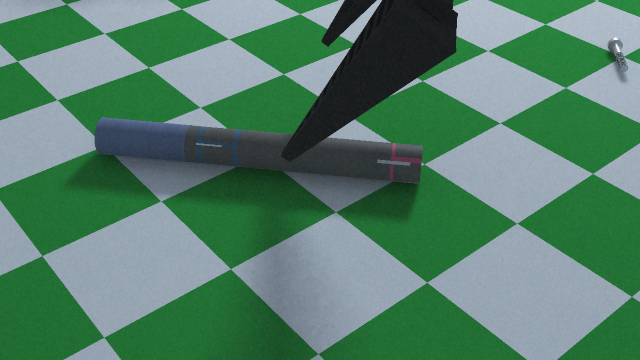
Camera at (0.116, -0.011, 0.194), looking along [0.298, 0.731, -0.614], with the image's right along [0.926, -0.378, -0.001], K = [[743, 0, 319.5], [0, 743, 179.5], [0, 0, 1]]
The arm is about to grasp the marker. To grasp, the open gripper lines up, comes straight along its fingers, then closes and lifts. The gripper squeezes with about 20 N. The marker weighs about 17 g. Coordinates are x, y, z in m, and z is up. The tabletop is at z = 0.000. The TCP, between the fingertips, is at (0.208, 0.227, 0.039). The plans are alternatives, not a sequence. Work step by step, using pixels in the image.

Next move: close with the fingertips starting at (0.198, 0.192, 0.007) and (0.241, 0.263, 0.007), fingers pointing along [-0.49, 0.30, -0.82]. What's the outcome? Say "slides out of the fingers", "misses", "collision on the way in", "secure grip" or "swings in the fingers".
Open fingertips: (318, 213) and (346, 101)
Their height above the table: 0.007 m
Way in: clear.
The fingers overlap it by 0.013 m from their tips.
Width at the pads: 0.015 m
Once gripped, the pads press on it about 5° from head-on.
Weight: about 17 g
Center of mass: (256, 149)
The pads can hold that.
Answer: secure grip

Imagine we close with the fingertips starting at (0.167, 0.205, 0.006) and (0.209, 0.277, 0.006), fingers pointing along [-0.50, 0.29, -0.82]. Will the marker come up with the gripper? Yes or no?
Open fingertips: (232, 214) and (272, 102)
Their height above the table: 0.006 m
Way in: clear.
The fingers overlap it by 0.014 m from their tips.
Width at the pads: 0.015 m
Once gripped, the pads press on it head-on.
Weight: about 17 g
Center of mass: (256, 149)
The pads can hold that.
Answer: Yes
